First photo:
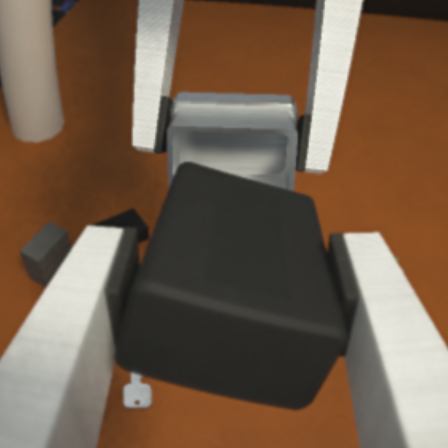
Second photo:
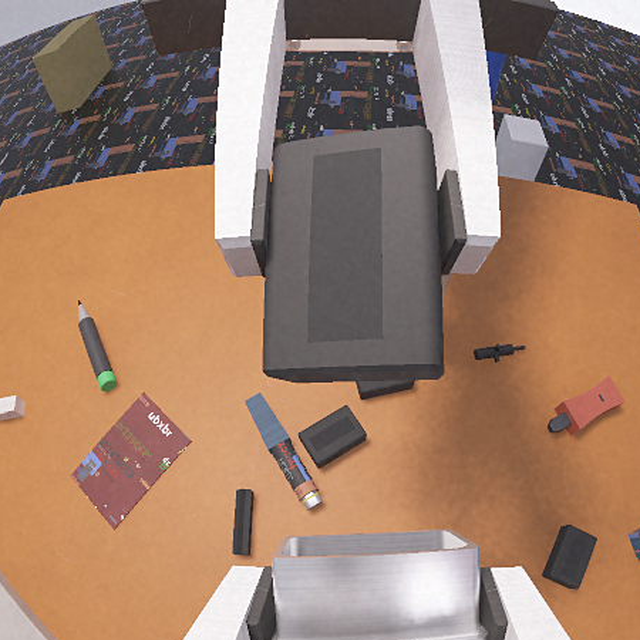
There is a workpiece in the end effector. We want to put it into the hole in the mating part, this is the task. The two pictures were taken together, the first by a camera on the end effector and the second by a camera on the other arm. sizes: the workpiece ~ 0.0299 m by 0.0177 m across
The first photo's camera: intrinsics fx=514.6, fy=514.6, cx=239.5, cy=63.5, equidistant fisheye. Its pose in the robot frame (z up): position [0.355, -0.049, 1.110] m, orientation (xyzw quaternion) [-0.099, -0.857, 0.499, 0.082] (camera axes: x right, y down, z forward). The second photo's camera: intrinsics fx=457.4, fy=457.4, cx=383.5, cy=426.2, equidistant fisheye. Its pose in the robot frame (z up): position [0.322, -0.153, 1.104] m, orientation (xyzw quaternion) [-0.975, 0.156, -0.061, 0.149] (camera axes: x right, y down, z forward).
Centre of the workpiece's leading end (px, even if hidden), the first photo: (237, 213)
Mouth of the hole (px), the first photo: (231, 165)
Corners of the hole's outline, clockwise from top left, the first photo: (172, 130), (292, 134), (288, 198), (173, 194)
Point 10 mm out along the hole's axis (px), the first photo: (230, 183)
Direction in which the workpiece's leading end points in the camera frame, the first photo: [0.03, -0.18, 0.98]
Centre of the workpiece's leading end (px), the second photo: (357, 377)
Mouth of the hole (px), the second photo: (372, 542)
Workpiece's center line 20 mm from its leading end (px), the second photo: (356, 268)
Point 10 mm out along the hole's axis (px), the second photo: (370, 488)
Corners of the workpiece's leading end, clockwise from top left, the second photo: (264, 376), (435, 370), (439, 379), (297, 383)
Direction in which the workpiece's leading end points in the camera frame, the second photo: [0.01, 1.00, 0.01]
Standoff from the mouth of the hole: 29.5 mm
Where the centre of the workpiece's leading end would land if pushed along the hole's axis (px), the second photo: (362, 546)
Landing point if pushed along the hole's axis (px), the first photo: (239, 154)

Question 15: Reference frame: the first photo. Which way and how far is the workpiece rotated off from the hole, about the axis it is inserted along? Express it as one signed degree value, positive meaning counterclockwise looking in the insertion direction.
-15.5°

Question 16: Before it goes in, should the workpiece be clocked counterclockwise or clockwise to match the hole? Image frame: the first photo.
counterclockwise

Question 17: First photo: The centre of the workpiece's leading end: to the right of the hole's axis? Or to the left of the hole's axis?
Right

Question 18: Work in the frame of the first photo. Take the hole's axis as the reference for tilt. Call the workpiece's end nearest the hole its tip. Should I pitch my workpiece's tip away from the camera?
No.

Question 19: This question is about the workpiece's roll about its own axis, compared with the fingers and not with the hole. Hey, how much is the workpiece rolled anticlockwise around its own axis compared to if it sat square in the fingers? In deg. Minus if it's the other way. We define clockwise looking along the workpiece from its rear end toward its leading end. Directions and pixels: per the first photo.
-15.5

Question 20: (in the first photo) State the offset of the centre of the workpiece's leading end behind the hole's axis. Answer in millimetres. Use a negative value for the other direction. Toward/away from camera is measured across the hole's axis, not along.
-3.4

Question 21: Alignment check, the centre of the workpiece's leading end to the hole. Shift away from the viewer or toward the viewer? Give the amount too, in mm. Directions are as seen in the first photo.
Away, 3.4 mm

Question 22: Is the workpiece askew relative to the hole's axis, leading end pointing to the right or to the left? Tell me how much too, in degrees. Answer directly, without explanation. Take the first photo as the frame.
Right, 1.1°
